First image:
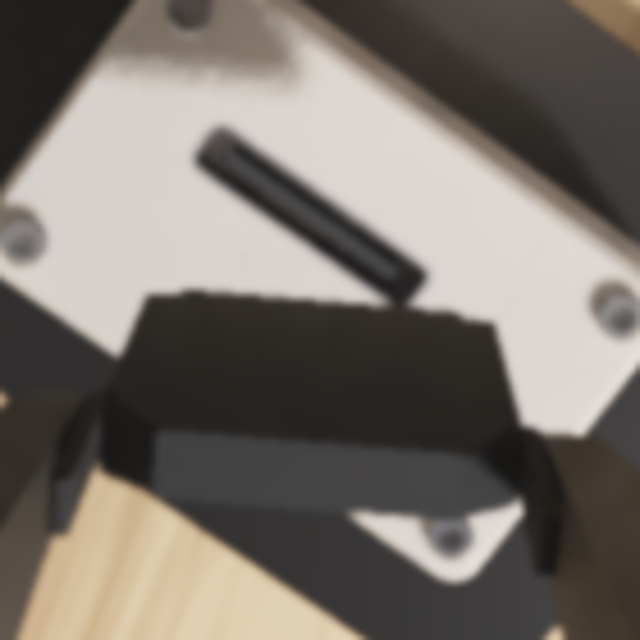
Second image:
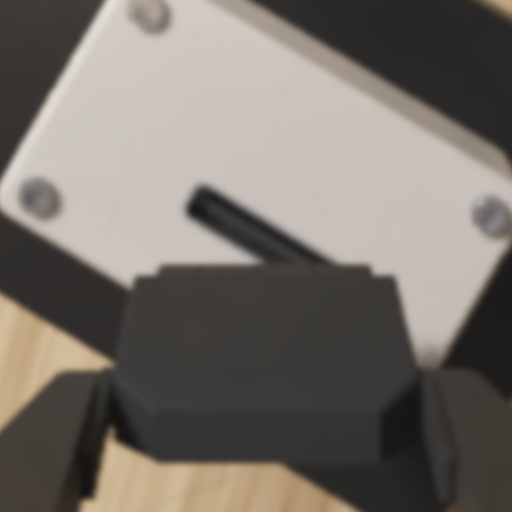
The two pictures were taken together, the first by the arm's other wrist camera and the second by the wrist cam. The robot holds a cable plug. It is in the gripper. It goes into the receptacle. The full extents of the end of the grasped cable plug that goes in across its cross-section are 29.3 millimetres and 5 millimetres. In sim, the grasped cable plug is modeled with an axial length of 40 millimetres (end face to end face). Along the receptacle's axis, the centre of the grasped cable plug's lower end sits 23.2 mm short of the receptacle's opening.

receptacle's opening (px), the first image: x=312, y=218
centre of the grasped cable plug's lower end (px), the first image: x=319, y=321
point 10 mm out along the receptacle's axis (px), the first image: x=309, y=240
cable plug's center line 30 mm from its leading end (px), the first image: x=312, y=430
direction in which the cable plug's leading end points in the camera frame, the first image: [-0.01, -0.15, 0.99]
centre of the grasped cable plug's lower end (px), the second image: x=264, y=280
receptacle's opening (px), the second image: x=275, y=248
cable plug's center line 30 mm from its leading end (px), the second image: x=265, y=391
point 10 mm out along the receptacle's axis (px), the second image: x=276, y=275
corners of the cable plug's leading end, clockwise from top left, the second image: x=155, y=262, x=373, y=262, x=373, y=299, x=156, y=299
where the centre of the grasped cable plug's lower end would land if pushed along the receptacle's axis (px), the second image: x=263, y=216
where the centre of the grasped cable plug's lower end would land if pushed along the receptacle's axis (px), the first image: x=324, y=260
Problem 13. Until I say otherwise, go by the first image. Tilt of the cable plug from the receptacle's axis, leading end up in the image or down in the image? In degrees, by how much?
0°
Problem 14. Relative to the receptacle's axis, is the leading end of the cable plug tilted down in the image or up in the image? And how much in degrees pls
0°
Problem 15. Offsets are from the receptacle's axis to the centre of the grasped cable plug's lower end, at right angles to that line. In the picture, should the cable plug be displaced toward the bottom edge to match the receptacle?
No
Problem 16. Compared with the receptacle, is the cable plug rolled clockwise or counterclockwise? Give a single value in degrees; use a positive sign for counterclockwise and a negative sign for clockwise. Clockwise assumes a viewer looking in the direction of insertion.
+31
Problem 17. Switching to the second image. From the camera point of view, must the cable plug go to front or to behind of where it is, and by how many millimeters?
To behind, 4.8 mm
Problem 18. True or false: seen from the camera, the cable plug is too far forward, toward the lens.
True
